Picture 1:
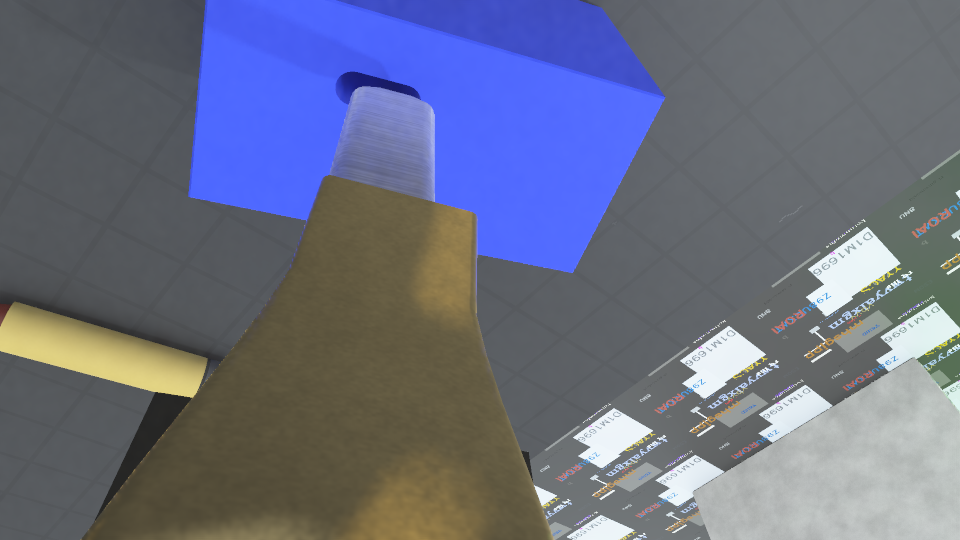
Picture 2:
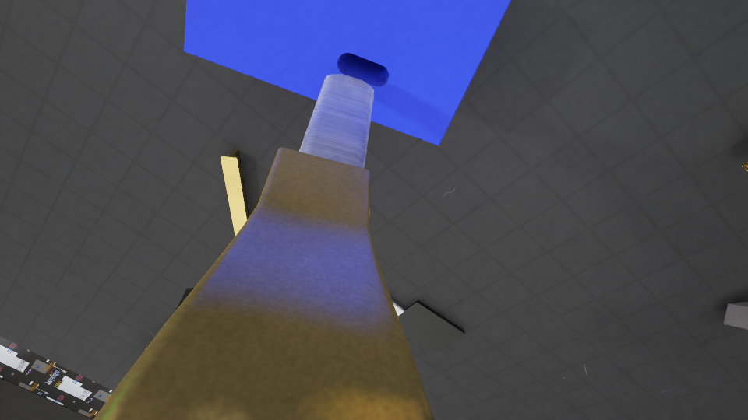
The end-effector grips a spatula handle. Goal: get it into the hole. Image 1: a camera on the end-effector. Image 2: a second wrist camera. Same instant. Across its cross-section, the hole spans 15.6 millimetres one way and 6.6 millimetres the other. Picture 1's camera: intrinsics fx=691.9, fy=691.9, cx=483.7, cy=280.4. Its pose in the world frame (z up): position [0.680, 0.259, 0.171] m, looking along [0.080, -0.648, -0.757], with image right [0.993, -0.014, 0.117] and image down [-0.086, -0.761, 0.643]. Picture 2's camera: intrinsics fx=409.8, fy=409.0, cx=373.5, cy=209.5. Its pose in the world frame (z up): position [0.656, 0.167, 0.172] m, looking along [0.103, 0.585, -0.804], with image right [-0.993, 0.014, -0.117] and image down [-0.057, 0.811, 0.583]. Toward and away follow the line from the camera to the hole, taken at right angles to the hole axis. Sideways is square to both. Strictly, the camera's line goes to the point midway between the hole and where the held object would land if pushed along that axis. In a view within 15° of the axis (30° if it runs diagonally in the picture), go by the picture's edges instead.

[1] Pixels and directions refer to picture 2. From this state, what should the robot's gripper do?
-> Swing the spatula handle's rear end 5 degrees left and 4 degrees closer to the camera, pivoting on its leading end. Move the spatula handle 1.7 mm right and 2.7 mm closer to the camera. Then guide it straight in.
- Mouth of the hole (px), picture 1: [378, 95]
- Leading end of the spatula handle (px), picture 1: [393, 100]
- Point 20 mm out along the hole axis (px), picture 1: [378, 150]
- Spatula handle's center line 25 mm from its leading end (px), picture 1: [385, 161]
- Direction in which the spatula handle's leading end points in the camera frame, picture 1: [-0.06, -0.56, 0.82]
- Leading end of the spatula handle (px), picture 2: [350, 82]
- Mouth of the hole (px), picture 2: [363, 70]
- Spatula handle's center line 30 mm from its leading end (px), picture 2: [337, 138]
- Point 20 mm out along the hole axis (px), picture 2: [352, 94]
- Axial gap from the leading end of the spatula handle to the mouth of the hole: 5.8 mm
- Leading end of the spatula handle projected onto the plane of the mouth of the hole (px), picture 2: [353, 75]
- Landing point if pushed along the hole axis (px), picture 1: [393, 85]

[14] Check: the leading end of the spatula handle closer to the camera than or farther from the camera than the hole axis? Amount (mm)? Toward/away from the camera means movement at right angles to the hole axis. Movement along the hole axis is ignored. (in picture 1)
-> Closer, 1.9 mm

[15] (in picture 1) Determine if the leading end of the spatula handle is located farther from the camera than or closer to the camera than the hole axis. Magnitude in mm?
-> Closer, 1.9 mm
